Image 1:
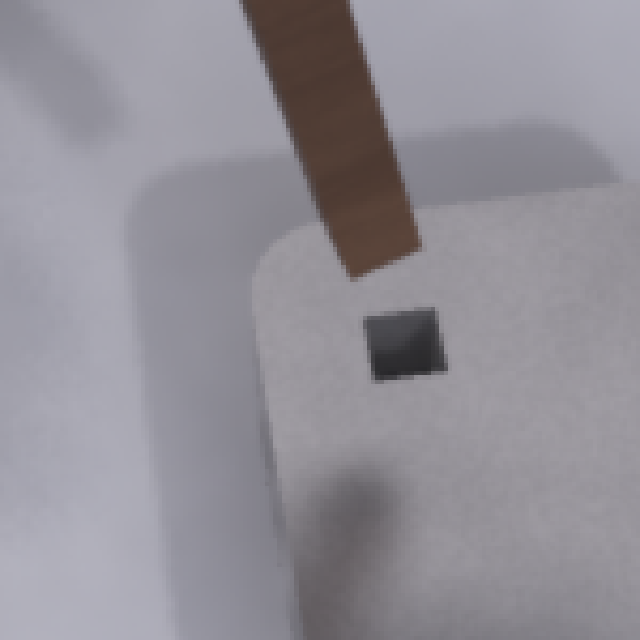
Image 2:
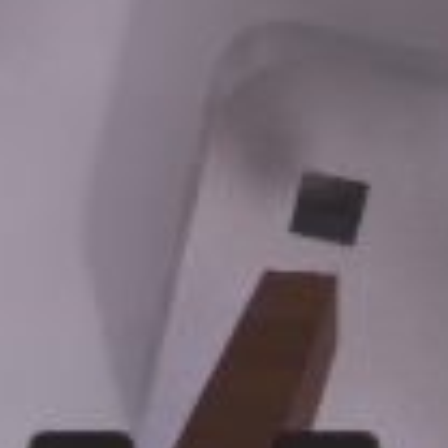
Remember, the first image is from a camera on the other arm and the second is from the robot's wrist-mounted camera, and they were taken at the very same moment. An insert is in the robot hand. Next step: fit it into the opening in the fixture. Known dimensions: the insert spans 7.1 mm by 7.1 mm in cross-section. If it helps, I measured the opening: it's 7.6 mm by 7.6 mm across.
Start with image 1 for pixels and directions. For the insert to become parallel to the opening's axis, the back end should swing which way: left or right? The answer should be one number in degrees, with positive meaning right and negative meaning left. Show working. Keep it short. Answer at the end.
Tip at (372, 234)
30 mm back along its center line: (307, 42)
If it were straight, that would be at (377, 29)
The difference has a component of 69.3 px left
At about 12.73 px/mm, that's 69.3 / 12.73 = 5.4 mm
Its back end leans asin(5.4 / 30) = 10° that way, so its tip points right
Answer: 10
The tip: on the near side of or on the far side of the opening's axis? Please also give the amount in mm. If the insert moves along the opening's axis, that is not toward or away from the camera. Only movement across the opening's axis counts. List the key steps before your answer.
Image 1: tip at (372, 234), opening at (404, 344)
Image 2: tip at (301, 307), opening at (329, 208)
Let g be the gap along the axis, d the offset away from image 1's camera, and s the offset to the right in image 1
s ≈ -3.5 mm
In image 1 it looks 9.7 mm out along the axis: 0.5 g + 0.87 d + 0.01 s = 9.7
In image 2 it looks 8.3 mm out along the axis: 0.29 g - 0.72 d + 0.63 s = 8.3
Solving: g = 26.4 mm, d = -4.0 mm
Answer: Near side, 4.0 mm
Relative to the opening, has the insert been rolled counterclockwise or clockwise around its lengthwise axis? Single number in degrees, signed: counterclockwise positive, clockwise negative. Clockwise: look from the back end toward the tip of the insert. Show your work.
Across its tip, its midline runs from (335, 250) to (408, 218)
Matched to the opening, that would run from (333, 243) to (410, 225)
So it's rolled about 13° counterclockwise
Answer: 13
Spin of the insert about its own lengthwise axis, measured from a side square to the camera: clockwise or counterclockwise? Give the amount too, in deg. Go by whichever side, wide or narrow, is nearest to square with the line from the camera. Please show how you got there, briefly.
Across its tip, its midline runs from (335, 250) to (408, 218)
Square to the camera, that would run from (334, 247) to (409, 221)
So it's rolled about 7° counterclockwise
Answer: Counterclockwise, 7 degrees
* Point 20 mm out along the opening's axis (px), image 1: (410, 237)
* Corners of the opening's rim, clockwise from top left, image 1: (361, 317), (435, 307), (448, 371), (373, 382)
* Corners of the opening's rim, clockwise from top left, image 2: (304, 169), (370, 184), (353, 247), (288, 232)
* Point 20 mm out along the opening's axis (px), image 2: (345, 263)
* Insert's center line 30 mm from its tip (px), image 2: (256, 419)
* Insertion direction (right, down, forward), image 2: [0.01, -0.16, 0.99]
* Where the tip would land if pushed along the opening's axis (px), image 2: (285, 227)
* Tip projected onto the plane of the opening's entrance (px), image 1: (368, 378)
